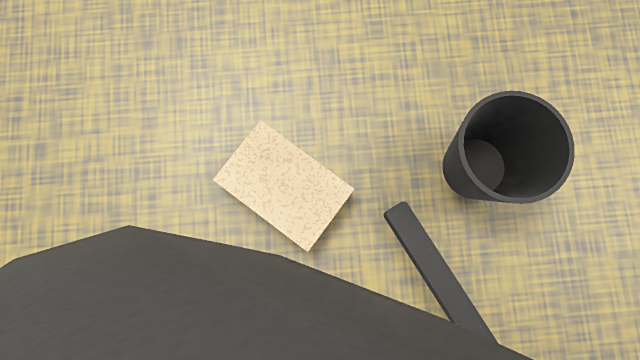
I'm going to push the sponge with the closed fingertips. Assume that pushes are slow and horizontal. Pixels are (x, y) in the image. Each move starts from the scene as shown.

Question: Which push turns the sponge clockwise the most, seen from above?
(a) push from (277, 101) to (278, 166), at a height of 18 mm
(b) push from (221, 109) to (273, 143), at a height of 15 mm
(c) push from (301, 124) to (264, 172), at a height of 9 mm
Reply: (b)

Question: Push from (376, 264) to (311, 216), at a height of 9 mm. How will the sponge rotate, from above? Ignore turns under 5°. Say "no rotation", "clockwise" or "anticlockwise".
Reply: no rotation

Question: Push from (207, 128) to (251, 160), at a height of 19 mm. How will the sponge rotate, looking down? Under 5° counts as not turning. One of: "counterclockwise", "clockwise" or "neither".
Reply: neither
